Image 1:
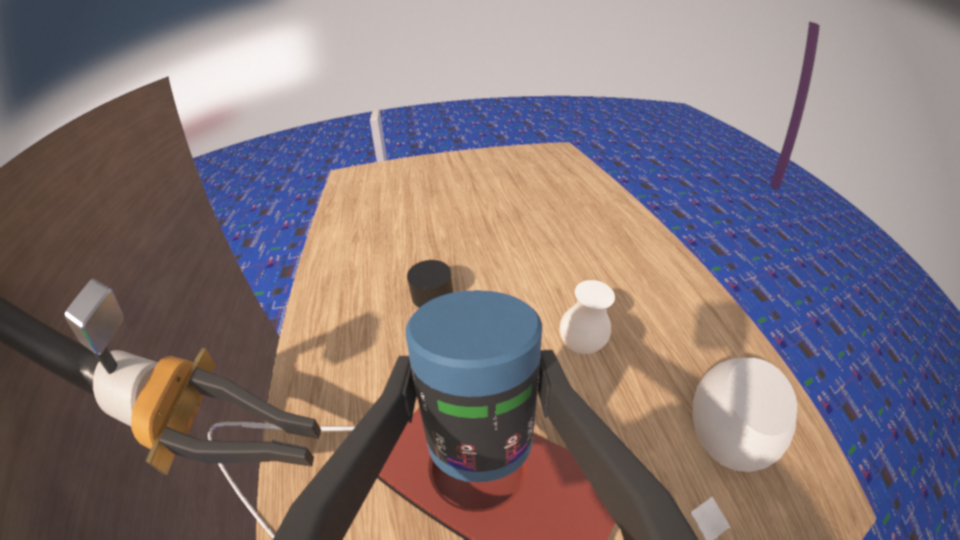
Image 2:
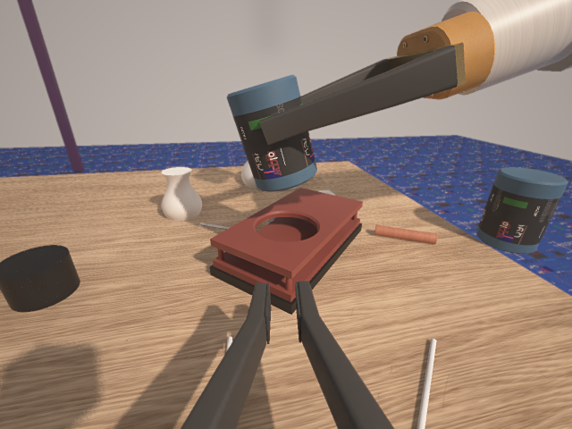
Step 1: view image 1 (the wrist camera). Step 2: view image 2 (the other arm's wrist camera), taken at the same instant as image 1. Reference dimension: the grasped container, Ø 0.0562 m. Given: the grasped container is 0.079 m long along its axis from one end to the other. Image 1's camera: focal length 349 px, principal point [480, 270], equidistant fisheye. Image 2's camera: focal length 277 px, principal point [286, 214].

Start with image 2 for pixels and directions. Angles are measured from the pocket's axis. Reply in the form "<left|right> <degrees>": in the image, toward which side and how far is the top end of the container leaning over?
left 16
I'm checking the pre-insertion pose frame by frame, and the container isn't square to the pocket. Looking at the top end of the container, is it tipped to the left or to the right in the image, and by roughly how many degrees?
To the left, about 16°
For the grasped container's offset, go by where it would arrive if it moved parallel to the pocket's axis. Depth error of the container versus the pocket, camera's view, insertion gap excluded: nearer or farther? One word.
farther
